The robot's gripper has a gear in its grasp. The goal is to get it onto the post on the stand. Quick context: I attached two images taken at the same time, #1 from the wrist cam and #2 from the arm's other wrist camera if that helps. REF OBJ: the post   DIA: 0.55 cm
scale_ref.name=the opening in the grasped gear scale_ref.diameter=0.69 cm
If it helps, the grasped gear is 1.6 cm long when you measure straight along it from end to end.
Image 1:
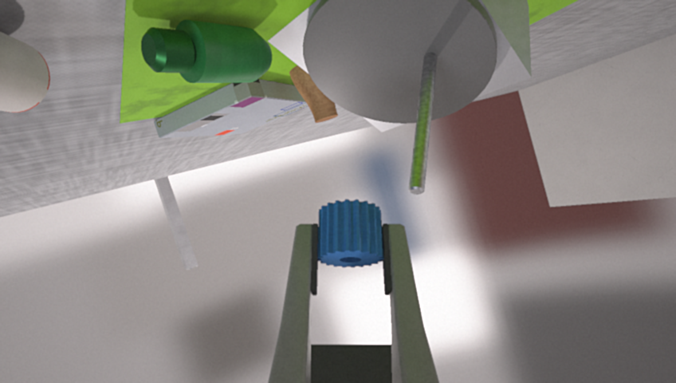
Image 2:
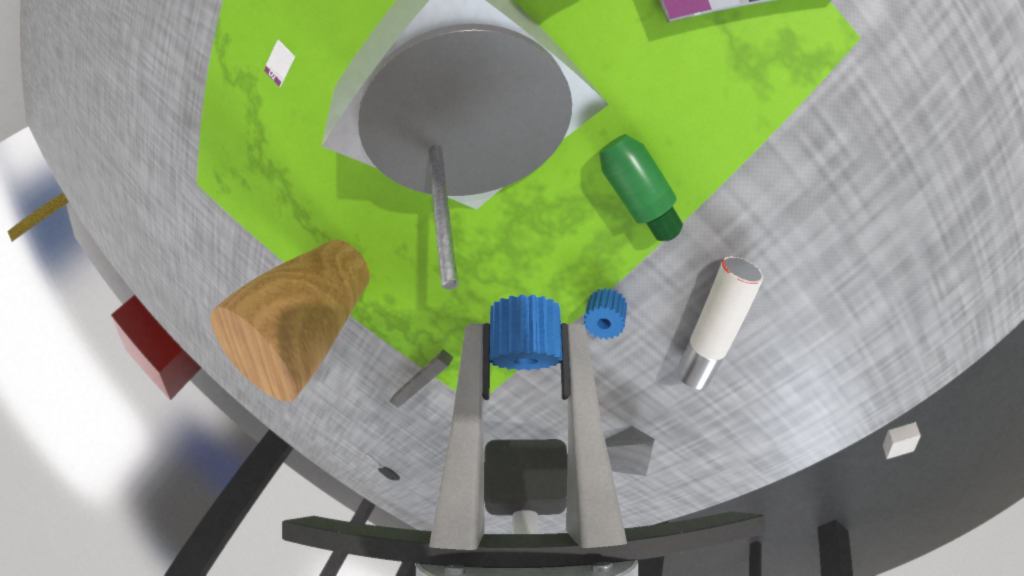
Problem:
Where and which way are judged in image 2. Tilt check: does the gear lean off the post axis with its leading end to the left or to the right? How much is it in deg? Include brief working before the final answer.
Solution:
Leading end at (525, 308)
10 mm back along its center line: (525, 340)
If it were straight, that would be at (531, 339)
The difference has a component of 6.3 px to the left
At about 3.45 px/mm, that's 6.3 / 3.45 = 1.8 mm
Its tail end leans asin(1.8 / 10) = 10° that way, so its leading end points to the right
Final answer: 10 deg right
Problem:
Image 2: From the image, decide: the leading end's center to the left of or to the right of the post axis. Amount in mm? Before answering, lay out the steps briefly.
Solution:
Leading end at (525, 308), post at (450, 286)
Gap along the axis ≈ 11.4 mm
Pushed straight on, it lands at (517, 275)
Its miss has a component of 68.6 px to the right
Scale that way ≈ 3.24 px/mm
Offset = 68.6 / 3.24 = 21.2 mm
Final answer: 21.2 mm right
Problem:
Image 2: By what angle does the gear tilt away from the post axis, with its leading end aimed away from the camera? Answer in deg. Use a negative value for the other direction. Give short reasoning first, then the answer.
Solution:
If it were straight, the gear would be seen about 67° from end-on
It's seen about 68° from end-on
Its tail end leans 68 - 67 = 1° further from the camera, so its leading end points nearer to the camera
Final answer: -1
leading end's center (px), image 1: (349, 211)
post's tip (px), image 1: (416, 191)
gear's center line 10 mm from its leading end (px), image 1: (350, 240)
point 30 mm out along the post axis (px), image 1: (406, 278)
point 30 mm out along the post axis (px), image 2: (463, 380)
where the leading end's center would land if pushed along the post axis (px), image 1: (355, 181)
